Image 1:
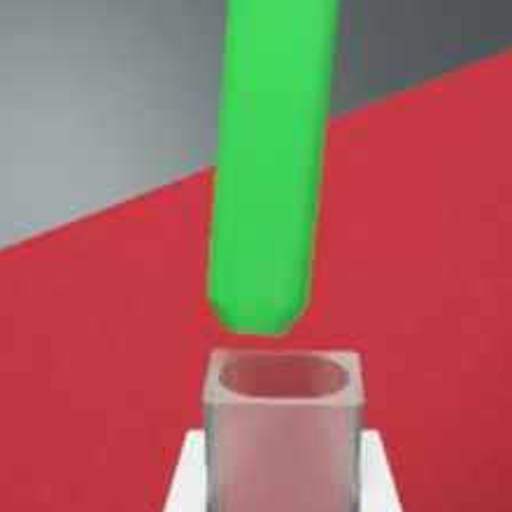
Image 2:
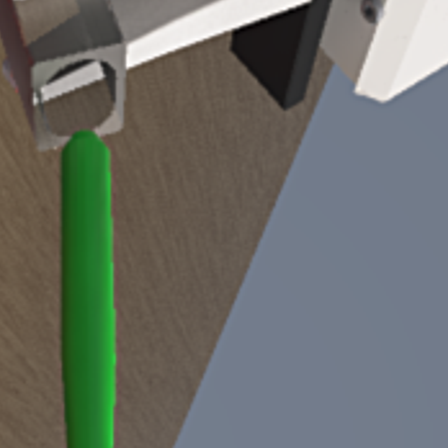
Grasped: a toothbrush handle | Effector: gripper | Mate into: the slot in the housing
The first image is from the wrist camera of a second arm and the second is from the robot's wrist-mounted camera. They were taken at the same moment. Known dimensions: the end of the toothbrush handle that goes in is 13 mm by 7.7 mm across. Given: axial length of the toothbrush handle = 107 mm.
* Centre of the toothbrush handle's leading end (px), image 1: [254, 331]
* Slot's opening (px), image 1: [284, 375]
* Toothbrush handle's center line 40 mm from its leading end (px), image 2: [88, 366]
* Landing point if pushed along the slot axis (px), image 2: [74, 117]
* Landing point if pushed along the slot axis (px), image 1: [254, 371]
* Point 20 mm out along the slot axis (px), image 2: [117, 203]
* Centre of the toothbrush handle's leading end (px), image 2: [84, 147]

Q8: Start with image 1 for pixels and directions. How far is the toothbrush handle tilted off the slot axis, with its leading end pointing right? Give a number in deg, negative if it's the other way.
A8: -5

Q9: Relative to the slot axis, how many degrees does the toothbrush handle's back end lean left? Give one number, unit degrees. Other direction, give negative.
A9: -5
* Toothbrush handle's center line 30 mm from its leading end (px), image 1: [276, 87]

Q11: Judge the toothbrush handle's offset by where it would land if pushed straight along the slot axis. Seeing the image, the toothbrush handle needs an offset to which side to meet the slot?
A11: The right

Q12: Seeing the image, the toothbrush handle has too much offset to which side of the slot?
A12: The left
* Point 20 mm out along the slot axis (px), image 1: [285, 229]
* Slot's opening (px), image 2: [79, 99]

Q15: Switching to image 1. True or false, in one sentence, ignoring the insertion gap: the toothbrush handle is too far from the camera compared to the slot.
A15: True, it is too far from the camera.

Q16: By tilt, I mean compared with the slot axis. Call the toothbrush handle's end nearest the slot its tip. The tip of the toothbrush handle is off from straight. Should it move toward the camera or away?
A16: away

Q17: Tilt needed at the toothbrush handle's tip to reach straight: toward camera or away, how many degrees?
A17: Away, 16°

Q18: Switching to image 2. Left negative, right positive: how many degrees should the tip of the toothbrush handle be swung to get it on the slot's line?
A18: -14°
